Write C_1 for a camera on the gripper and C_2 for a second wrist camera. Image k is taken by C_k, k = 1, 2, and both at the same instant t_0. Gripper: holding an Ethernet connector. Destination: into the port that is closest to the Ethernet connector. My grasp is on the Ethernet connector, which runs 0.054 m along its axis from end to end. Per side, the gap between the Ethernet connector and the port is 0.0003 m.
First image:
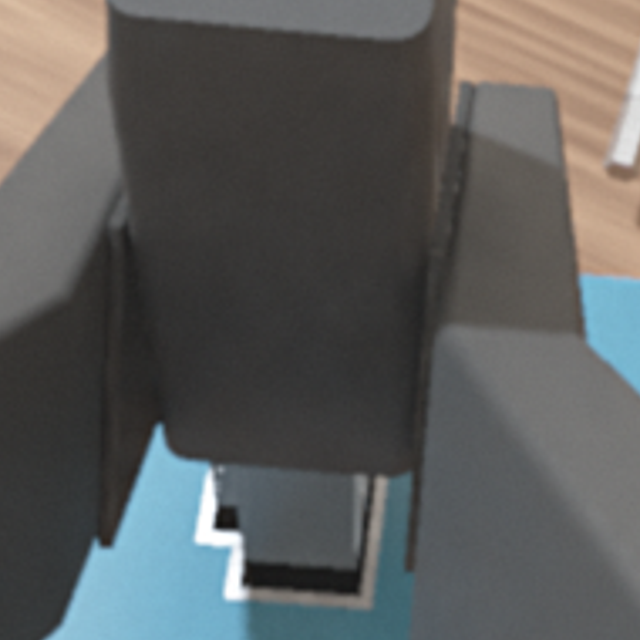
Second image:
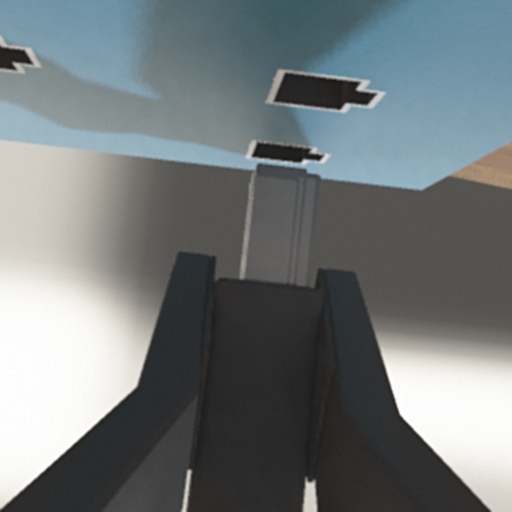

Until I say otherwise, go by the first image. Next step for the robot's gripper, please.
It's lined up and straight, so push it straight in.
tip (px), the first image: (313, 474)
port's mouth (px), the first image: (313, 496)
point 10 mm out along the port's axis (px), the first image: (309, 422)
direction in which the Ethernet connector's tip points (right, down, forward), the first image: [-0.11, 0.61, 0.79]
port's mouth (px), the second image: (280, 152)
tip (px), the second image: (278, 172)
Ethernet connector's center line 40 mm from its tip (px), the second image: (244, 485)
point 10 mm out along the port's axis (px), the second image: (272, 226)
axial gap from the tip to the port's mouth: 2.6 mm
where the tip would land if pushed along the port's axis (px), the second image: (280, 153)
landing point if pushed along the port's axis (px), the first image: (314, 493)
